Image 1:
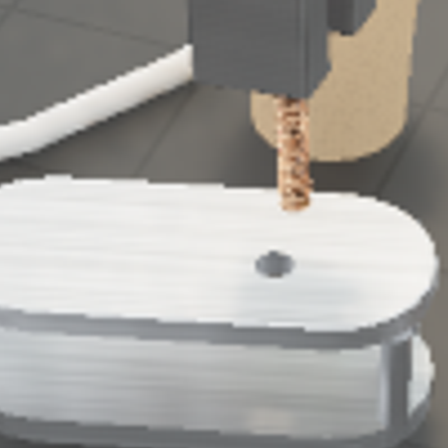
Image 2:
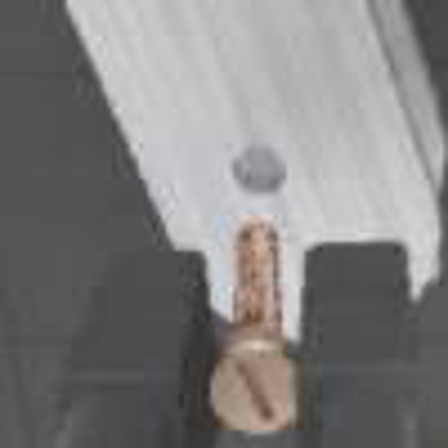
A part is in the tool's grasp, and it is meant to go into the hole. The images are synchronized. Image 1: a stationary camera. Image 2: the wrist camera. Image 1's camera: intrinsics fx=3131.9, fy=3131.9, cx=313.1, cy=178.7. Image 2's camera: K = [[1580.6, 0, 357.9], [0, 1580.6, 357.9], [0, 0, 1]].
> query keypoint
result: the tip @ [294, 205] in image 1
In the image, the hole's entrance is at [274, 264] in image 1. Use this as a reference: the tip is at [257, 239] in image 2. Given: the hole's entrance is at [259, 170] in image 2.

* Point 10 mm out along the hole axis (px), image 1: [274, 215]
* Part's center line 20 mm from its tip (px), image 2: [257, 312]
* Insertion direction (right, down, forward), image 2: [0.07, -0.51, 0.86]
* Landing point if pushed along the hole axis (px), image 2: [271, 193]
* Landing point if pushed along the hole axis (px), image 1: [294, 264]
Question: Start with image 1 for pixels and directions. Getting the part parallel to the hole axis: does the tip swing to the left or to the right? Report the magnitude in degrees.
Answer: 1.4° left
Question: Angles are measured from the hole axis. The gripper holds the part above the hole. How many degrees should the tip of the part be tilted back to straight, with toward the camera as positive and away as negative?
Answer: -8.6°
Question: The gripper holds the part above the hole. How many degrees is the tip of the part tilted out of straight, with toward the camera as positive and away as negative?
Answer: +8.6°
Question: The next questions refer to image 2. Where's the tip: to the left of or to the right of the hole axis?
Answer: Right
